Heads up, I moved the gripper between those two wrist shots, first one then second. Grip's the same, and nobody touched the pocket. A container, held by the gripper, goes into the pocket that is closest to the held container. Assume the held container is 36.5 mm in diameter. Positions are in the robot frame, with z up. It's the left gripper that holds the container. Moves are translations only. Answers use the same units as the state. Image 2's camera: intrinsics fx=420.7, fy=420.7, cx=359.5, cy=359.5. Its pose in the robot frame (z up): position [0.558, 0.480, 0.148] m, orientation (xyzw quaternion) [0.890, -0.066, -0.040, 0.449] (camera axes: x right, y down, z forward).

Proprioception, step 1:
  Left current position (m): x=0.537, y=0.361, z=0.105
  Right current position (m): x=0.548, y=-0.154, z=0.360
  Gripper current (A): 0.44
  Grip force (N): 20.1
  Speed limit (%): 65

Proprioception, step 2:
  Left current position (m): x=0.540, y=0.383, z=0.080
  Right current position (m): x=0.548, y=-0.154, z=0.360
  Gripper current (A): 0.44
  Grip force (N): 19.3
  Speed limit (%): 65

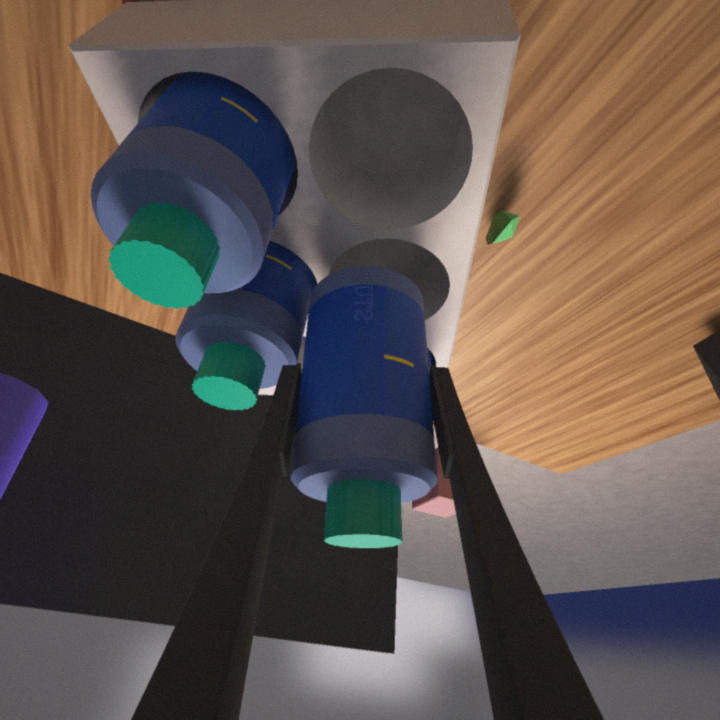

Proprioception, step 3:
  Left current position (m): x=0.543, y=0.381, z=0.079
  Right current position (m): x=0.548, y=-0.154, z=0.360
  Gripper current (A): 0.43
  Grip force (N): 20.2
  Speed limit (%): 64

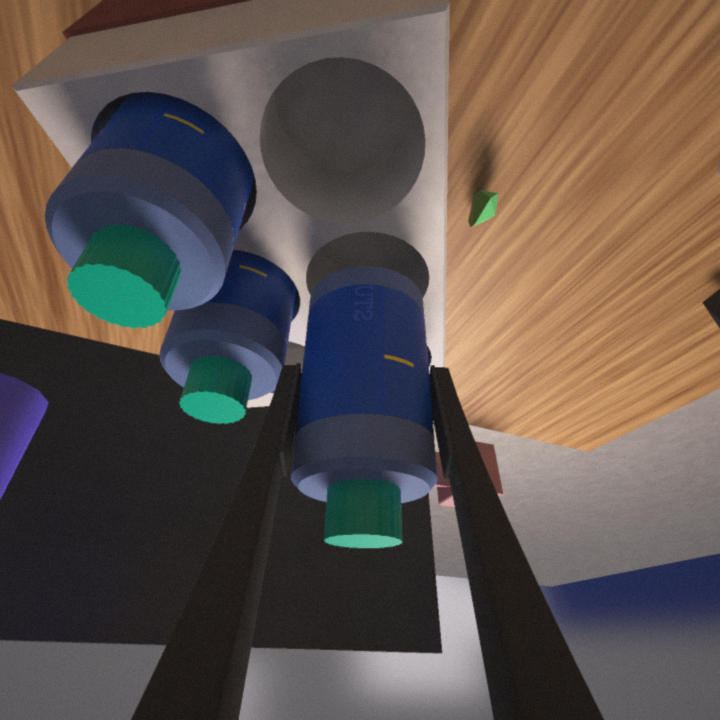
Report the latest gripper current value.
0.43 A
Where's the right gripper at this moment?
x=0.548, y=-0.154, z=0.360
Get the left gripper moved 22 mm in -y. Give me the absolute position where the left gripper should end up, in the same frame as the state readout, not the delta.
x=0.543, y=0.359, z=0.079
